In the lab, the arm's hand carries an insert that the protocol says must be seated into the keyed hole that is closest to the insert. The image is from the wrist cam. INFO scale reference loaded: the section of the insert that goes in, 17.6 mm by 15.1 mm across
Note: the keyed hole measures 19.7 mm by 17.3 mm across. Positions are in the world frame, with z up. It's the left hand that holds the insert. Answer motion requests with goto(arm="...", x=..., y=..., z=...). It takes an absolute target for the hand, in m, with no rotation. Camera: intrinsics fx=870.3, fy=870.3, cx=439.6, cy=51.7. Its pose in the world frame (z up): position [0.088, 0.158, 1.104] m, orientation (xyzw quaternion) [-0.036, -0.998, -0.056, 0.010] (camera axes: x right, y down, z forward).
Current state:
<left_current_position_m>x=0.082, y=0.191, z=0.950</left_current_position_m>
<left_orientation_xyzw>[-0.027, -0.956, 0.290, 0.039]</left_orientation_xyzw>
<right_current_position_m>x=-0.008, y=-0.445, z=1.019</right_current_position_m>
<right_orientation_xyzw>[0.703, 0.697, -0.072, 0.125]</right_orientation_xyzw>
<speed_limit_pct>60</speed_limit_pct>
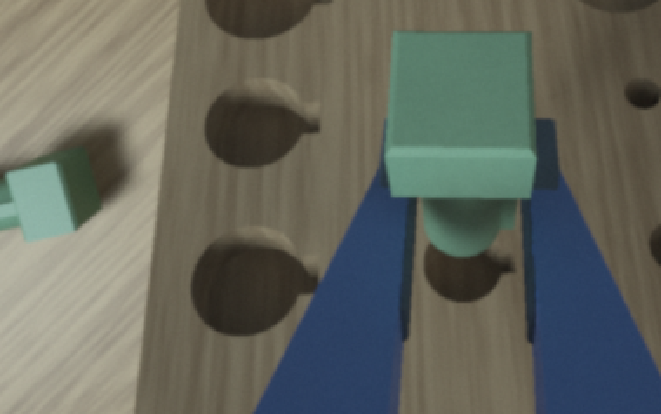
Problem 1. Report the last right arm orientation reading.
[0.703, 0.697, -0.072, 0.125]

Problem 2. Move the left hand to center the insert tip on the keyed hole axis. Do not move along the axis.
goto(arm="left", x=0.082, y=0.192, z=0.951)
